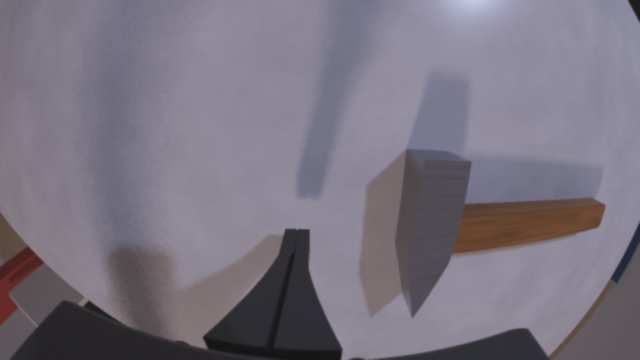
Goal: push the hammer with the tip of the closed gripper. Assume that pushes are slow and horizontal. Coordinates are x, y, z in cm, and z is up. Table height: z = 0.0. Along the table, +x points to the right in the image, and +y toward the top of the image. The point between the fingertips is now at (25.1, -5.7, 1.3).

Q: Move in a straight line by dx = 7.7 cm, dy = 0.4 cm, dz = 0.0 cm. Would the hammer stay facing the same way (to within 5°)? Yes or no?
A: Yes
